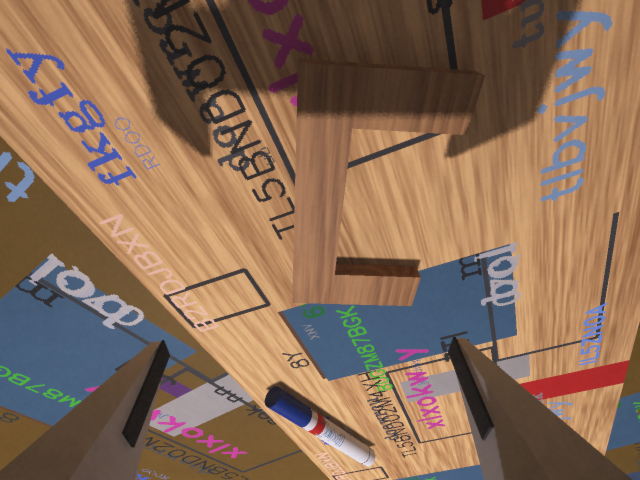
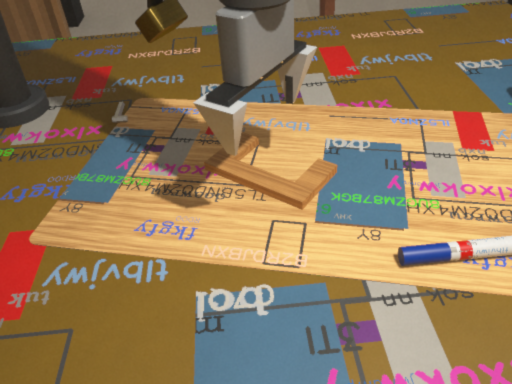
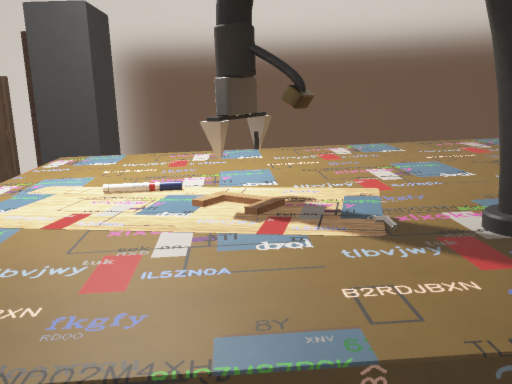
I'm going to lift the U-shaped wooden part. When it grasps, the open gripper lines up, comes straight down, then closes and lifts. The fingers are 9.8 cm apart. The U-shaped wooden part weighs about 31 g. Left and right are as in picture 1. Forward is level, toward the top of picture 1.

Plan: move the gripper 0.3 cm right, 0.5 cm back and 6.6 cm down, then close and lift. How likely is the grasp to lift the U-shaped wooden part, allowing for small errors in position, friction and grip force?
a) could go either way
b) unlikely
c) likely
a
